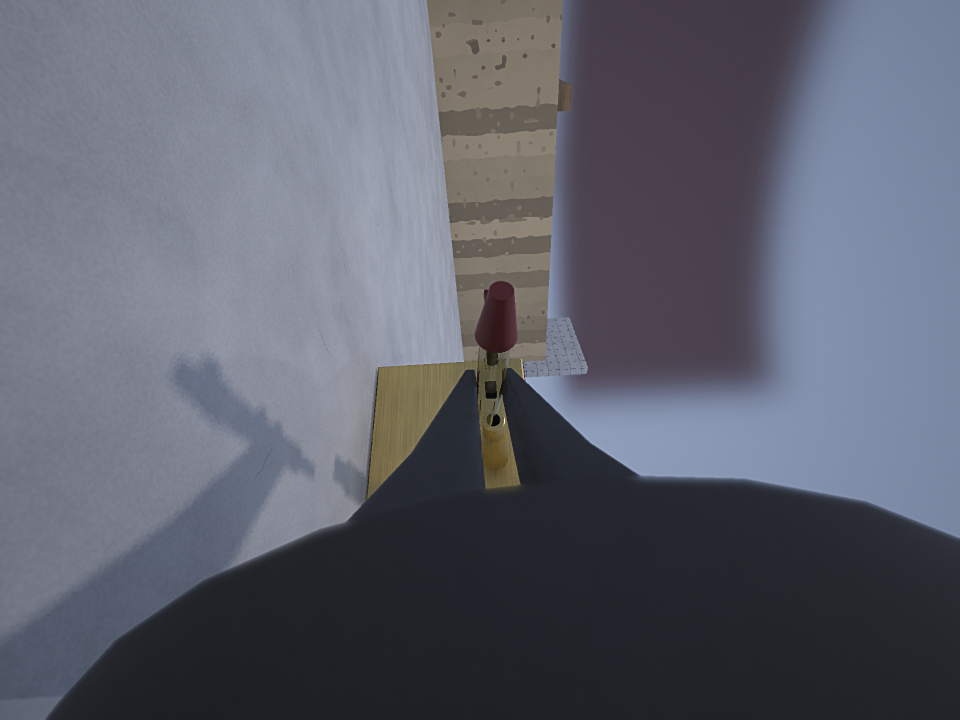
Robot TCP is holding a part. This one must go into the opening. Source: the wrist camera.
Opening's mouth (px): (493, 419)
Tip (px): (485, 422)
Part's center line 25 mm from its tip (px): (489, 388)
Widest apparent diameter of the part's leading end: 14 px
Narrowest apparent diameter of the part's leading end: 13 px
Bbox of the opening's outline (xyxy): [486, 413, 500, 426]
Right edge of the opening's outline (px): (500, 419)
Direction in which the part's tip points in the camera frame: [-0.04, 0.53, 0.84]
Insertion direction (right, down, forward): [0.04, 0.51, 0.86]
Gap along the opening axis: 16.1 mm
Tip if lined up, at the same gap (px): (492, 402)
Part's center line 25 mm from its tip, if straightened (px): (482, 390)
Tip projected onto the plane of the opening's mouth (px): (486, 438)
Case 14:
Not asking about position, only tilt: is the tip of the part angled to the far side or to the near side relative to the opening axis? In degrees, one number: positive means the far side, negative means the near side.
-1.3
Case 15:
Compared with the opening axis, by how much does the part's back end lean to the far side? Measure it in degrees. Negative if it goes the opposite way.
1.3
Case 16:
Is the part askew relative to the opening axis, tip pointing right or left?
Left
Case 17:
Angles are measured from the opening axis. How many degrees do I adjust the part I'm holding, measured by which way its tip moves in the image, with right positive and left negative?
5.0°
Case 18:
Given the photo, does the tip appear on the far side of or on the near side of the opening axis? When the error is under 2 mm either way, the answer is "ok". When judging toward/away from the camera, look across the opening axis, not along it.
Near side
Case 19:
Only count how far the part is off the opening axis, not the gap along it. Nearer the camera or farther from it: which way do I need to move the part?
Farther from it.
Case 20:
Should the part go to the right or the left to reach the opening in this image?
The right
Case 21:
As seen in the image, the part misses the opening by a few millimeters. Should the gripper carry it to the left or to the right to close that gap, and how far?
To the right, 3.1 mm
